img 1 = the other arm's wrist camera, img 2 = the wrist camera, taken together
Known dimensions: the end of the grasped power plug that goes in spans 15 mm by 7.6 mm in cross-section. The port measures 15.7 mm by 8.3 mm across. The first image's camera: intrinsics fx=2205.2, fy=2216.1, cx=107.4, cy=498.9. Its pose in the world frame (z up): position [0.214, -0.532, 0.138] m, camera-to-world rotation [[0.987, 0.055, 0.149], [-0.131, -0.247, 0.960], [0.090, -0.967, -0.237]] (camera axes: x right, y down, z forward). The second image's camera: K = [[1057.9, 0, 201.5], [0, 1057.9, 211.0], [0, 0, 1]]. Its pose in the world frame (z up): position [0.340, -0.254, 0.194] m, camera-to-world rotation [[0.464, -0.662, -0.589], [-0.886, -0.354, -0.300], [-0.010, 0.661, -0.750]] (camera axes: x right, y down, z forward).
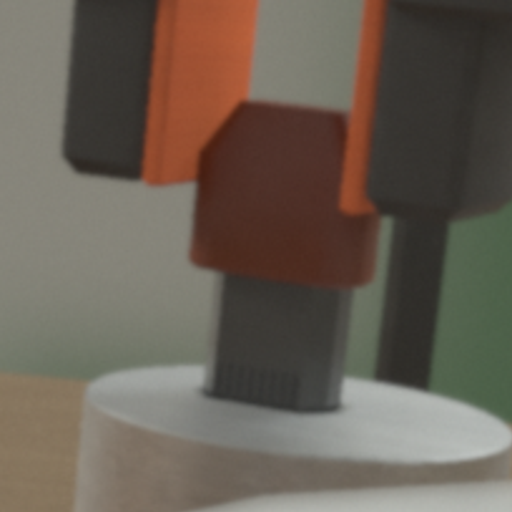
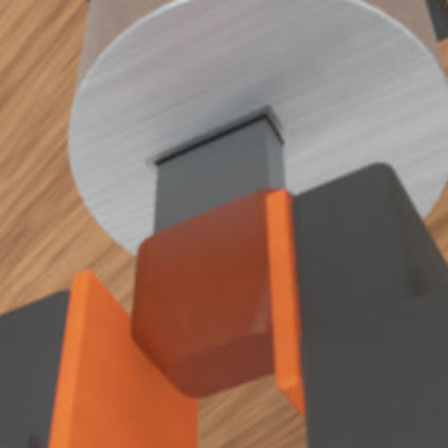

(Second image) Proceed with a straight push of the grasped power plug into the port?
Yes. It's lined up and straight, so slide it straight in.
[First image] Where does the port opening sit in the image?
(267, 400)
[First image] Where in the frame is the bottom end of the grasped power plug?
(266, 399)
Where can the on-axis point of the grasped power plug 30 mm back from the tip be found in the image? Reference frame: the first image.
(296, 128)
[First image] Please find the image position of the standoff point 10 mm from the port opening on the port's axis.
(277, 311)
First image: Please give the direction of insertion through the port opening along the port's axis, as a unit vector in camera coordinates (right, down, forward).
[-0.09, 0.97, 0.24]
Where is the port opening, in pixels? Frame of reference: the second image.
(224, 160)
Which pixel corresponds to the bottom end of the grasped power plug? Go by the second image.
(225, 163)
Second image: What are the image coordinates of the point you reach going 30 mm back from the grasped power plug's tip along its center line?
(227, 347)
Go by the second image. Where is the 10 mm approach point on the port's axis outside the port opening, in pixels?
(224, 214)
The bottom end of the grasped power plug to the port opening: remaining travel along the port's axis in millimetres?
0 mm
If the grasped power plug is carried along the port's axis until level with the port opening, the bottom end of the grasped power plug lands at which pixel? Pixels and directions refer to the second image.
(225, 162)
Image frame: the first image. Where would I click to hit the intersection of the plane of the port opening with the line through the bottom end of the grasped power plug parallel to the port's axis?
(266, 400)
